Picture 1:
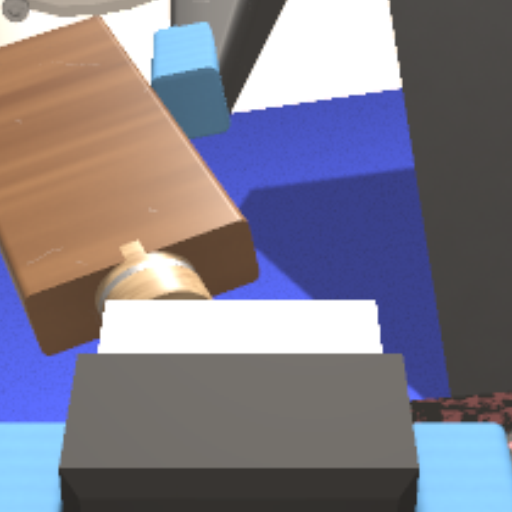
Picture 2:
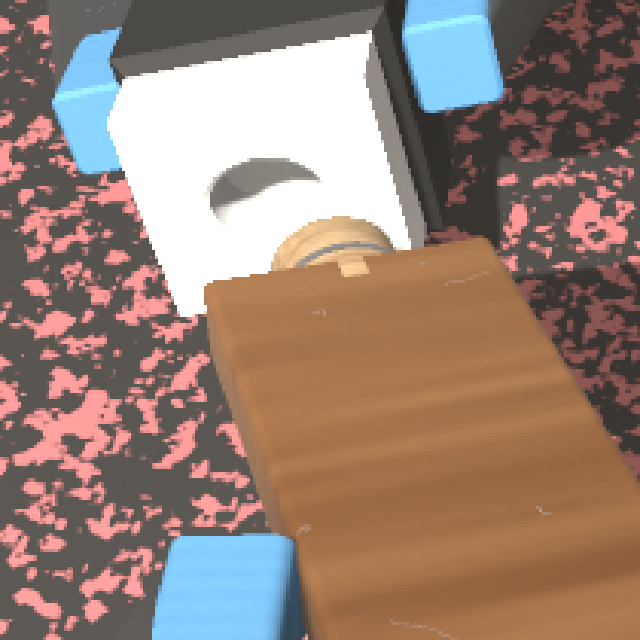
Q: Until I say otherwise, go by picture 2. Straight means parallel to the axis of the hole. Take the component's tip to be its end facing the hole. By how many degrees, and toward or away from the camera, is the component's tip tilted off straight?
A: 8 degrees, away from the camera.
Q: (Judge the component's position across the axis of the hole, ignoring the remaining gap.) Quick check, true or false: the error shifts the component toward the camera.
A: True
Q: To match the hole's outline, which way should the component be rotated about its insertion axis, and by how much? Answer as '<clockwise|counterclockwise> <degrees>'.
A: counterclockwise 12
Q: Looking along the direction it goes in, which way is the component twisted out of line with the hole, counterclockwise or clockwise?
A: It's twisted 12° clockwise out of line.
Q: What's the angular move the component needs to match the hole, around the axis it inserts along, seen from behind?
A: 12 degrees counterclockwise
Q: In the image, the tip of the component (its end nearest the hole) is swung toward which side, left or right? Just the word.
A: left
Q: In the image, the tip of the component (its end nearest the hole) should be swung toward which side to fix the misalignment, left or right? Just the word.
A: right
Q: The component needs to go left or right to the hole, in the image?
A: Left
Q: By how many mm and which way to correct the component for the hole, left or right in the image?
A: 6.8 mm left
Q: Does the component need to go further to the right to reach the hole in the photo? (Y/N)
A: N
